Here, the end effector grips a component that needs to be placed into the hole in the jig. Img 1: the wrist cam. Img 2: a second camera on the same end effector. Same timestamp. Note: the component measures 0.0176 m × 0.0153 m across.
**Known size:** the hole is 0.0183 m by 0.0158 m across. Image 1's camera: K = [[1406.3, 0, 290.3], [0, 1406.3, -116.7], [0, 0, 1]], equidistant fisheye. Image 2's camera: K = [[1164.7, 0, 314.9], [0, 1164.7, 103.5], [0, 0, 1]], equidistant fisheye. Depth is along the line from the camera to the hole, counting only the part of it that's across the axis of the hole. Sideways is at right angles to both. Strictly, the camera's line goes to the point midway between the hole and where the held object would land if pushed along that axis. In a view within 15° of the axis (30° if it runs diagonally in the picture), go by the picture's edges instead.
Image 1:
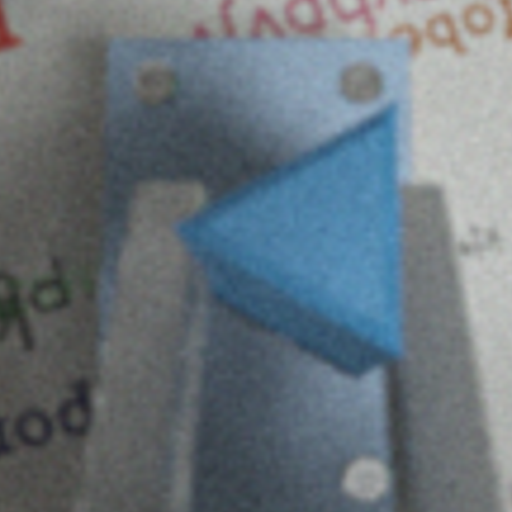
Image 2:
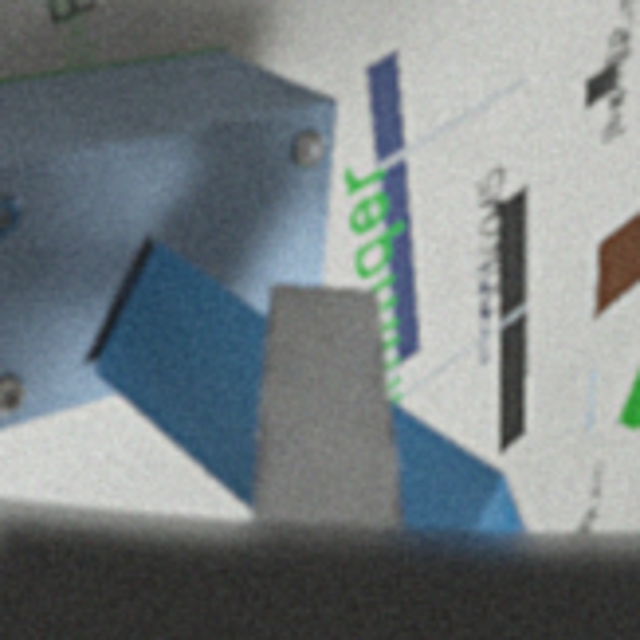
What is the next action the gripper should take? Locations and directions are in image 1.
It's lined up and straight, so push it straight in.
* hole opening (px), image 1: (309, 297)
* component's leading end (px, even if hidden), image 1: (309, 296)
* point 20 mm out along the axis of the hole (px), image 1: (312, 278)
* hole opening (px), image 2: (146, 309)
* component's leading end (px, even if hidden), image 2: (151, 313)
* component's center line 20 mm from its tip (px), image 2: (250, 389)
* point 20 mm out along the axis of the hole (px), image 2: (244, 384)
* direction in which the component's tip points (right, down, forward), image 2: [-0.63, -0.28, 0.72]
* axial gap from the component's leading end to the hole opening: 1 mm
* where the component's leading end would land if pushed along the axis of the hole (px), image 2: (146, 309)
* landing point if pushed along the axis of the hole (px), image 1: (309, 297)
